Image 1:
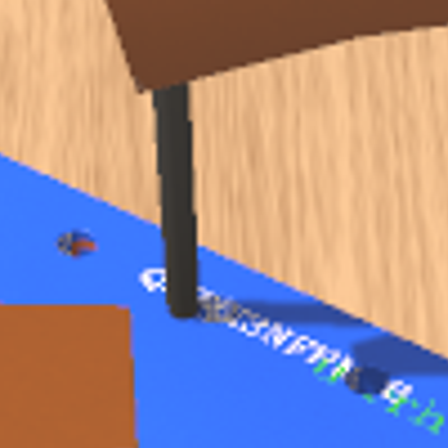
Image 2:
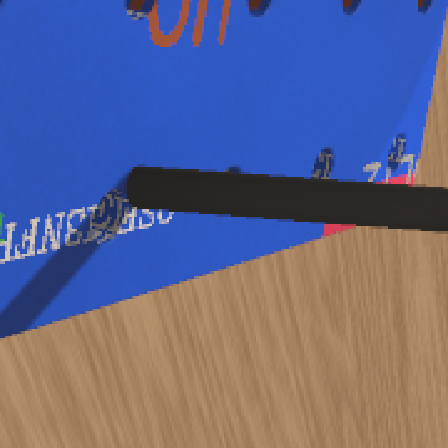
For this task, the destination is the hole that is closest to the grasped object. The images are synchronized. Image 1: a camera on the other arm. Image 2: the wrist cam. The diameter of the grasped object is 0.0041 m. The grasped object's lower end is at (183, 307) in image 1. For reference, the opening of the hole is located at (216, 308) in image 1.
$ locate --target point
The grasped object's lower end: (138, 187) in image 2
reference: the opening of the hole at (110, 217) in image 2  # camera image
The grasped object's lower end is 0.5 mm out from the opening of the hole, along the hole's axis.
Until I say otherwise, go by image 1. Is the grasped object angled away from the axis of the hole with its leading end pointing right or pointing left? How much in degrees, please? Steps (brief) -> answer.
Leading end at (183, 307)
30 mm back along its center line: (173, 132)
If it were straight, that would be at (198, 101)
The difference has a component of 21.7 px left
At about 9.07 px/mm, that's 21.7 / 9.07 = 2.4 mm
Its tail end leans asin(2.4 / 30) = 5° that way, so its leading end points right
So: 5° right

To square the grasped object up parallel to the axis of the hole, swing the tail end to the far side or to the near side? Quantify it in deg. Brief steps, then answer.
If it were straight, the grasped object would be seen about 49° from end-on
It's seen about 40° from end-on
Its tail end leans 49 - 40 = 9° to the near side, so its leading end points to the far side
So: 9° to the far side

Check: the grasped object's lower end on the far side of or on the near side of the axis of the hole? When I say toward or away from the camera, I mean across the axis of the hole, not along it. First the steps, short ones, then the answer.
Image 1: leading end at (183, 307), hole at (216, 308)
Image 2: leading end at (138, 187), hole at (110, 217)
Let g be the gap along the axis, d the offset away from image 1's camera, and s the offset to the right in image 1
s ≈ -4.0 mm
In image 1 it looks -0.1 mm out along the axis: 0.76 g + 0.65 d + 0.01 s = -0.1
In image 2 it looks -3.5 mm across the axis (down is positive): 0.66 d + 0.75 s = -3.5
Solving: g = 0.6 mm, d = -0.8 mm
So: near side

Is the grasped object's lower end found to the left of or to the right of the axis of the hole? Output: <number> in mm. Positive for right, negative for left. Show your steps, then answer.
Leading end at (183, 307), hole at (216, 308)
Gap along the axis ≈ 0.5 mm
Pushed straight in, it lands at (183, 310)
Its miss has a component of 33.0 px left
Scale that way ≈ 8.23 px/mm
Offset = 33.0 / 8.23 = 4.0 mm
So: -4.0
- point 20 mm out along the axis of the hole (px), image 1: (228, 176)
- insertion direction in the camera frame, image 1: [0.03, 0.68, 0.73]
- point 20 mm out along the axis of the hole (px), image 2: (302, 273)
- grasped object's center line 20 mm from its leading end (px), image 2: (330, 201)
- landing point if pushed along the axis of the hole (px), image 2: (133, 185)

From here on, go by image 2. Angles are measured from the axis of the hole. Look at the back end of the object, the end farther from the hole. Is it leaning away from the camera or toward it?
Toward it
